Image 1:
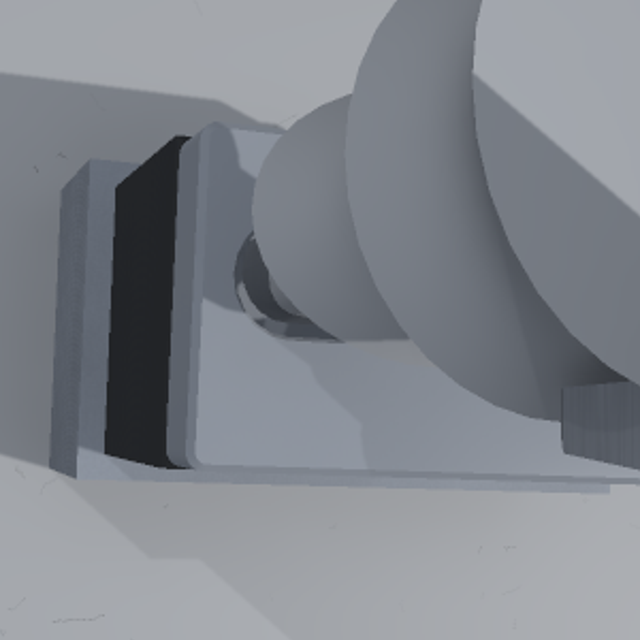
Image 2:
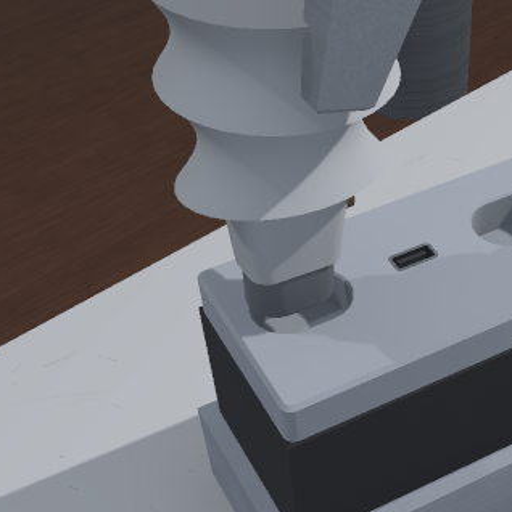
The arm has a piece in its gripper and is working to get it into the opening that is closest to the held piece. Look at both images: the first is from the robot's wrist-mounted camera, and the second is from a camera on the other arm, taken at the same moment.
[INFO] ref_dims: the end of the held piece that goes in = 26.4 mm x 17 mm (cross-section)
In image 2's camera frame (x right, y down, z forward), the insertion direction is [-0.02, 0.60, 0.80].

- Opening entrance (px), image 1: (317, 280)
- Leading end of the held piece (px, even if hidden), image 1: (308, 277)
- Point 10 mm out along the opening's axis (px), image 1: (339, 274)
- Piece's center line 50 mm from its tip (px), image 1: (476, 213)
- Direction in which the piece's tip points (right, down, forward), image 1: [-0.33, 0.03, 0.94]
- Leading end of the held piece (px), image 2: (290, 294)
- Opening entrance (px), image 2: (301, 300)
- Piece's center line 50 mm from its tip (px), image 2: (281, 138)
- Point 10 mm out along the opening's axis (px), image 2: (299, 275)
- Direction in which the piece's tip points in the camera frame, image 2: [-0.04, 0.67, 0.74]
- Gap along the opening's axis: 4.3 mm
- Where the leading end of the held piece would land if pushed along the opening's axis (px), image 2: (291, 304)
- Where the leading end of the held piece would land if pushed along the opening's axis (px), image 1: (299, 279)
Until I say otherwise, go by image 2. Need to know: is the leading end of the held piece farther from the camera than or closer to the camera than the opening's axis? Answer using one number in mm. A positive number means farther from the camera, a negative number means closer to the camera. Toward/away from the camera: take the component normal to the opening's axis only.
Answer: -1.4
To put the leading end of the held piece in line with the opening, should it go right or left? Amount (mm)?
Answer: Right, 3.0 mm
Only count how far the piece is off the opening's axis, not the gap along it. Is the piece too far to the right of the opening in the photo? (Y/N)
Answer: N
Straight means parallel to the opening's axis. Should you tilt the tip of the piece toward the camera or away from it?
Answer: away
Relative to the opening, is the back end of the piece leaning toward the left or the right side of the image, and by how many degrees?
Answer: Toward the right side, 1.8 degrees
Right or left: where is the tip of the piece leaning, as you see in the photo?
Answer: left
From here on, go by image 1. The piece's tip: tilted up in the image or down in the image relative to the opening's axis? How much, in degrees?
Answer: Down, 2.7°
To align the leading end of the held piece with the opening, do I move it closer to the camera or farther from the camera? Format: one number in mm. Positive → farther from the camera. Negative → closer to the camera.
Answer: 3.2
